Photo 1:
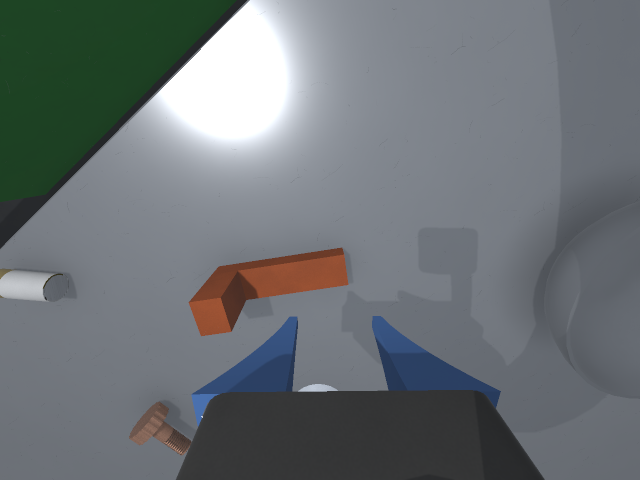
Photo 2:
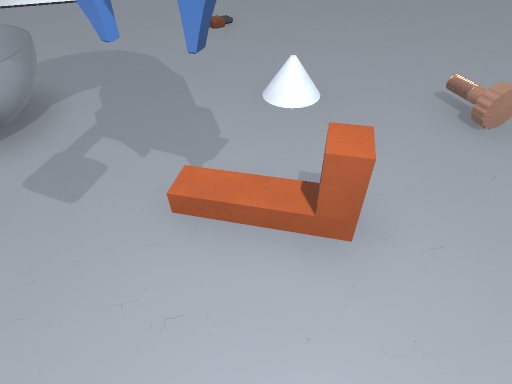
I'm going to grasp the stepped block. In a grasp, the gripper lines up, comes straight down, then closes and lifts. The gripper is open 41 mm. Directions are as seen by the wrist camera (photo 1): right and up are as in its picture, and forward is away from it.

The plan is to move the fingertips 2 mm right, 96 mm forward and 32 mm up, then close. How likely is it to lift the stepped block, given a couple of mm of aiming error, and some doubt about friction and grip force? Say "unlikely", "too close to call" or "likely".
unlikely
